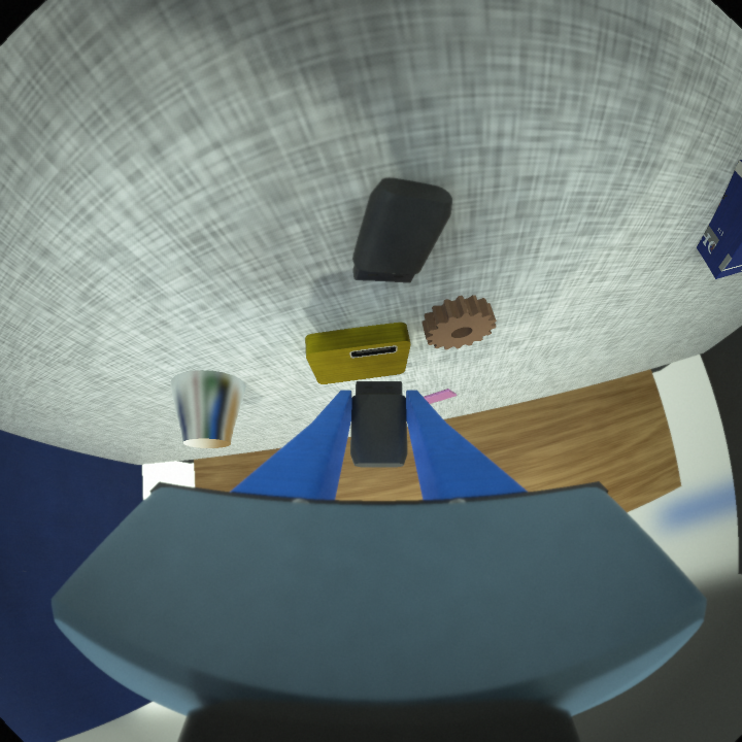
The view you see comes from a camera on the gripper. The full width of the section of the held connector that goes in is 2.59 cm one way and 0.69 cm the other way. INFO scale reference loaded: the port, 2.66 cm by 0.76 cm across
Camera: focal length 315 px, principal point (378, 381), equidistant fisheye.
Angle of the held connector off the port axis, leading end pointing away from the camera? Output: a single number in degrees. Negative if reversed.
6

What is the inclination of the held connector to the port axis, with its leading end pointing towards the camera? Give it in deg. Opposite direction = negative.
-6

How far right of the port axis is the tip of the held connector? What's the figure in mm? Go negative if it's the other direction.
0.1

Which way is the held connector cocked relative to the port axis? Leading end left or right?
right

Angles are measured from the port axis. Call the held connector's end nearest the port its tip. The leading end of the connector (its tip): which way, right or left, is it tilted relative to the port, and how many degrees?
Right, 8°

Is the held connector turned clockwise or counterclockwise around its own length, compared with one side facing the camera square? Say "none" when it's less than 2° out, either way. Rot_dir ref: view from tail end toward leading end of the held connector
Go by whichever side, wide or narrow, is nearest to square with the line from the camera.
none

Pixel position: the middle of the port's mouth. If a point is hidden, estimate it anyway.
(373, 351)

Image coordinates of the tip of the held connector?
(378, 383)

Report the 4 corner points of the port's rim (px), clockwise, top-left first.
(351, 351), (396, 346), (395, 351), (352, 357)

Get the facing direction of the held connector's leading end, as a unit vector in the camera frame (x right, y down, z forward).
[0.00, -0.90, 0.44]

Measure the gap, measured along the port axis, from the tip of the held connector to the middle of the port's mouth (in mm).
20.8

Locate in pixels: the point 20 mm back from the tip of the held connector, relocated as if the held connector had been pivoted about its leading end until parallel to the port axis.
(384, 417)

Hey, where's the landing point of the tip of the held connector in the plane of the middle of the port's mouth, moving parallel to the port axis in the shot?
(373, 351)

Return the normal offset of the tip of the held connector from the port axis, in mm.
1.0
